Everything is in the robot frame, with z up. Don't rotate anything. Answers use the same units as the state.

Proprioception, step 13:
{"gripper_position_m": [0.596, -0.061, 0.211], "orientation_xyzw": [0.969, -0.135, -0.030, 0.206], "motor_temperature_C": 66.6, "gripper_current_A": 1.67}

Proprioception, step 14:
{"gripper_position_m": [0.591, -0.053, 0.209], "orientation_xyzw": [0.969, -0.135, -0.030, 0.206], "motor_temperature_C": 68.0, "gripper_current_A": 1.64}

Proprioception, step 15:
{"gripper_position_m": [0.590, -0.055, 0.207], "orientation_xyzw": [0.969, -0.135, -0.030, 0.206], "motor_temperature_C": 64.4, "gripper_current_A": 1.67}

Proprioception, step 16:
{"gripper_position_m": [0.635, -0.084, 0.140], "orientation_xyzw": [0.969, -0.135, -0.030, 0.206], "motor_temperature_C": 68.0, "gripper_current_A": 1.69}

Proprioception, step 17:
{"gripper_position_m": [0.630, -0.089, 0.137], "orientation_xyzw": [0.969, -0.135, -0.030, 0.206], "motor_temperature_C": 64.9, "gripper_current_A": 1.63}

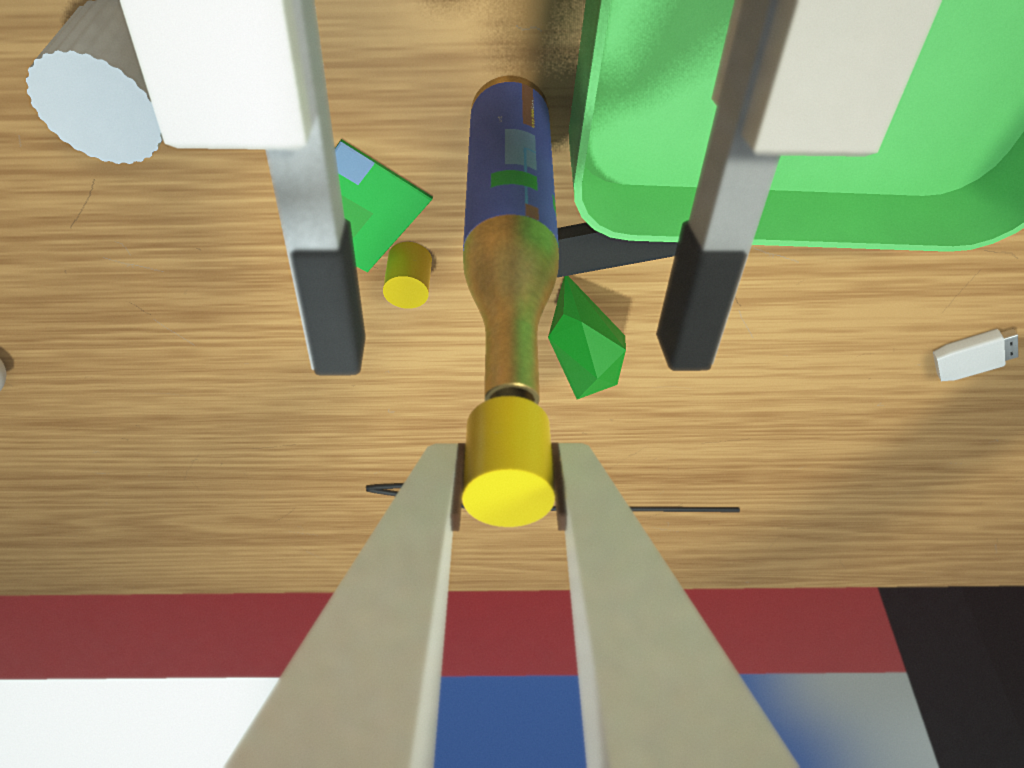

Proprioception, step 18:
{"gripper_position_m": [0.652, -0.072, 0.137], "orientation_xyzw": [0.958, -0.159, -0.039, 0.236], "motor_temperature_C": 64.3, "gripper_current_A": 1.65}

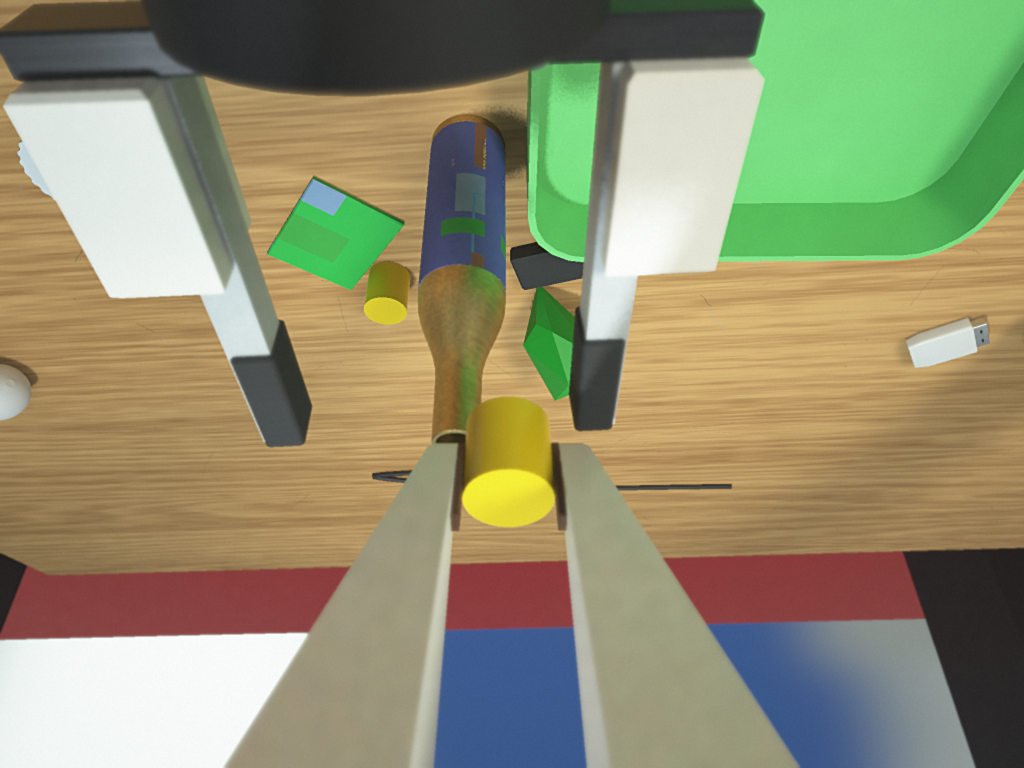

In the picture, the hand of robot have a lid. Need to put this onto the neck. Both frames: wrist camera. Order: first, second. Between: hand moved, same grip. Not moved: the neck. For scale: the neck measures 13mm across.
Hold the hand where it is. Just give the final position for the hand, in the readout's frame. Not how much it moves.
[0.652, -0.072, 0.137]
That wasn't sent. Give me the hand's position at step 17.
[0.630, -0.089, 0.137]
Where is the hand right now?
[0.652, -0.072, 0.137]
